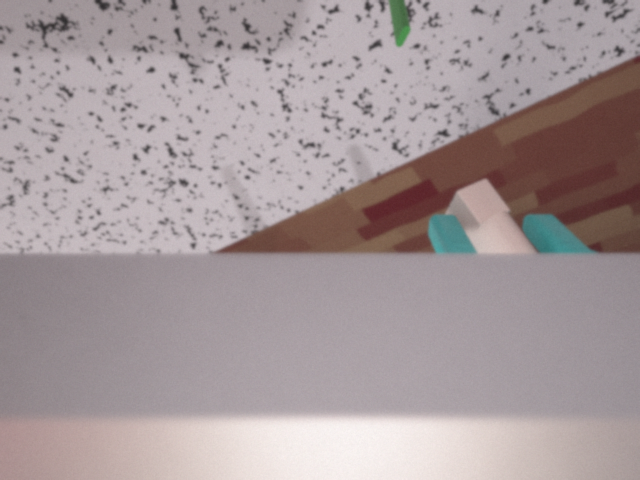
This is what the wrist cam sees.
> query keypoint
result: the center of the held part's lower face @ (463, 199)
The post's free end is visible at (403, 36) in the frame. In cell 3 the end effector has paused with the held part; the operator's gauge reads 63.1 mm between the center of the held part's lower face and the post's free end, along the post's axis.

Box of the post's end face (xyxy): [395, 26, 410, 47]
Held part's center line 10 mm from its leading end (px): (490, 237)
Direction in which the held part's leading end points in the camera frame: [-0.45, -0.81, 0.38]
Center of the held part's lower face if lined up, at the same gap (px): (431, 191)
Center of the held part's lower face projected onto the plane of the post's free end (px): (426, 44)
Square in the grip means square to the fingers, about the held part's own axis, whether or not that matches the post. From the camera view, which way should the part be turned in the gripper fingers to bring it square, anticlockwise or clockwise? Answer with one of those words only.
anticlockwise
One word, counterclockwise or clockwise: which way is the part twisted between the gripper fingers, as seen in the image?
clockwise
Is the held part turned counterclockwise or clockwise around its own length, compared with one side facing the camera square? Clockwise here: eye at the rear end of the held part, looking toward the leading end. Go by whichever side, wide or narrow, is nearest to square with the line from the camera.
Clockwise
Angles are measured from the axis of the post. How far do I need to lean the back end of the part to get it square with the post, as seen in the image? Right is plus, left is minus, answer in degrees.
-21°
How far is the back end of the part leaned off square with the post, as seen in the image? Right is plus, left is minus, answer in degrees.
21°
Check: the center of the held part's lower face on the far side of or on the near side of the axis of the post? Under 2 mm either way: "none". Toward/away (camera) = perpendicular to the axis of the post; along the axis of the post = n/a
Far side
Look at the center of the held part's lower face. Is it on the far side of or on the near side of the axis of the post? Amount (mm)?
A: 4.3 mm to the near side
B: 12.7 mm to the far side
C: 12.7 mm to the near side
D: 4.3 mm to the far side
D
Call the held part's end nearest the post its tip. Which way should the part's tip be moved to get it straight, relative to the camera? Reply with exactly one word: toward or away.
away
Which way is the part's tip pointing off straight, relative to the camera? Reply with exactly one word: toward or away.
toward
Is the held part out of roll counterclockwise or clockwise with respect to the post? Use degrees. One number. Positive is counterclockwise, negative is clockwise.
+22
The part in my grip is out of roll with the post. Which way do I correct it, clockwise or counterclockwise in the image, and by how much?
Clockwise, by 22°.
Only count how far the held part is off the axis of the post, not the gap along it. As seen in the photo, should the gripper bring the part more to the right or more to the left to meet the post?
It should bring it more to the left.
